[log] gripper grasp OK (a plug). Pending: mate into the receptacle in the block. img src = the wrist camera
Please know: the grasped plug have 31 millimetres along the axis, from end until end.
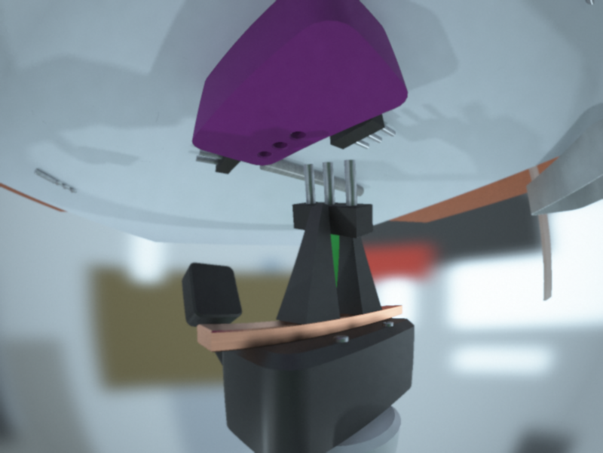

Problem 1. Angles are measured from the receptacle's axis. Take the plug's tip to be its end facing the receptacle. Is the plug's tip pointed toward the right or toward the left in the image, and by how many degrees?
Toward the left, 2°
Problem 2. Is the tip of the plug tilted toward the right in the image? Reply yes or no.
no
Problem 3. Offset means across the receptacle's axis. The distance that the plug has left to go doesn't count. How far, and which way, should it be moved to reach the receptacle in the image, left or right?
21 mm left
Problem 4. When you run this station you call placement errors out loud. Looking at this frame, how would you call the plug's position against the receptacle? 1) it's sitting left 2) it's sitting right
2
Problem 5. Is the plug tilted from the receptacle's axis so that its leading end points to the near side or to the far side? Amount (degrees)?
near side, 21 degrees
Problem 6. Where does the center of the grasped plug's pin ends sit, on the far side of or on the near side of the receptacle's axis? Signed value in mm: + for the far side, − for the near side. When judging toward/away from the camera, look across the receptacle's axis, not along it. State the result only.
0
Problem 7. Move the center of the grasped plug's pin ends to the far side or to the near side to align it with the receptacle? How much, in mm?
0 mm
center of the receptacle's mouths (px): (280, 146)
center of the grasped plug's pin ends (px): (327, 162)
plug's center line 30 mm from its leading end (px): (330, 228)
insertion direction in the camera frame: [-0.01, -0.99, 0.17]
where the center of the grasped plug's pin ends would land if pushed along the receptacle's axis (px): (326, 144)
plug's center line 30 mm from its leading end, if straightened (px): (330, 228)
